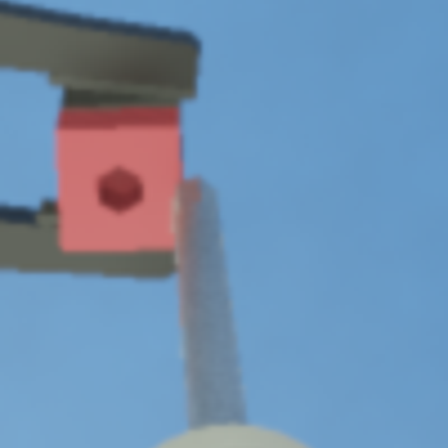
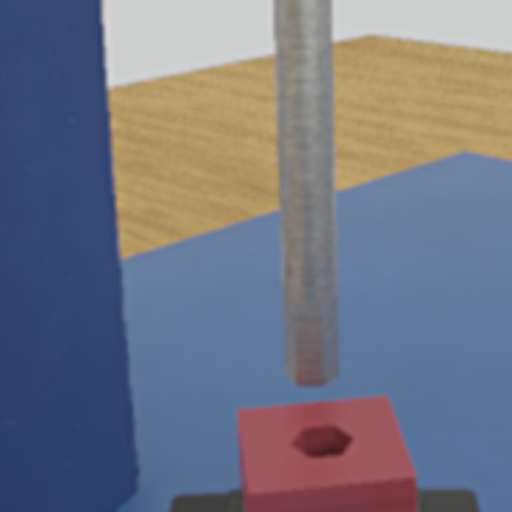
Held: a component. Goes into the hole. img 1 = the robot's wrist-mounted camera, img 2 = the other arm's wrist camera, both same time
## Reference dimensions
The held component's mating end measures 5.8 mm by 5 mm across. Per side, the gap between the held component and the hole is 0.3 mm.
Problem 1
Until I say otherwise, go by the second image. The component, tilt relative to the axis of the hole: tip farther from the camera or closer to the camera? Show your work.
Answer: If it were straight, the component would be seen about 60° from end-on
It's seen about 62° from end-on
Its tail end leans 62 - 60 = 2° farther from the camera, so its tip points closer to the camera
Answer: Closer
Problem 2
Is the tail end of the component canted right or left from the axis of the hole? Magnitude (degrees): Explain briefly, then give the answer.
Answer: Tip at [312, 377]
30 mm back along its center line: [305, 109]
If it were straight, that would be at [306, 113]
The difference has a component of 1.3 px left
At about 10.02 px/mm, that's 1.3 / 10.02 = 0.1 mm
Its tail end leans asin(0.1 / 30) = 0° that way
Answer: 0°
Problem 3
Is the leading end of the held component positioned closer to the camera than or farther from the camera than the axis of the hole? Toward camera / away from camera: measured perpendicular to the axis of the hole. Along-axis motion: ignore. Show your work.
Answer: The second image: tip at [312, 377], hole at [322, 441]
The first image: tip at [194, 195], hole at [119, 190]
Let g be the gap along the axis, d the offset away from the second image's camera, and s the offset to the right in the second image
s ≈ -0.9 mm
In the second image it looks 6.8 mm out along the axis: 0.84 g + 0.54 d = 6.8
In the first image it looks 9.3 mm across the axis (right is positive): 1.0 d + 0.01 s = 9.3
Solving: g = 2.1 mm, d = 9.3 mm
Answer: Farther
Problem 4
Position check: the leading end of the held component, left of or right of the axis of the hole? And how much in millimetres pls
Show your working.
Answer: Tip at [312, 377], hole at [322, 441]
Gap along the axis ≈ 2.1 mm
Pushed straight in, it lands at [312, 394]
Its miss has a component of 9.0 px left
Scale that way ≈ 9.53 px/mm
Offset = 9.0 / 9.53 = 0.9 mm
Answer: 0.9 mm left
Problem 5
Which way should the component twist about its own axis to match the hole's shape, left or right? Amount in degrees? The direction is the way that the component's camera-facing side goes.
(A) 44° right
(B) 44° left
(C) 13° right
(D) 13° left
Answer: C
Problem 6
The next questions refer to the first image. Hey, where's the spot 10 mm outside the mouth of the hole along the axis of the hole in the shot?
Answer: [116, 219]
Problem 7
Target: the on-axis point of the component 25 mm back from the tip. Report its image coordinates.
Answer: [202, 273]
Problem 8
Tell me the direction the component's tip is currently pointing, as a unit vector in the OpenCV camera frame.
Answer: [-0.08, -0.37, 0.93]
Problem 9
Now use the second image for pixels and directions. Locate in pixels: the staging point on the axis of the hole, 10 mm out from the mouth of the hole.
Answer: [321, 354]
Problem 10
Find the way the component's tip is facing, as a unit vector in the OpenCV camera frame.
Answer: [0.01, 0.95, 0.32]
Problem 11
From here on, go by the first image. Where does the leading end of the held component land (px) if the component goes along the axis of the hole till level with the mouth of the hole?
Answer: [194, 189]
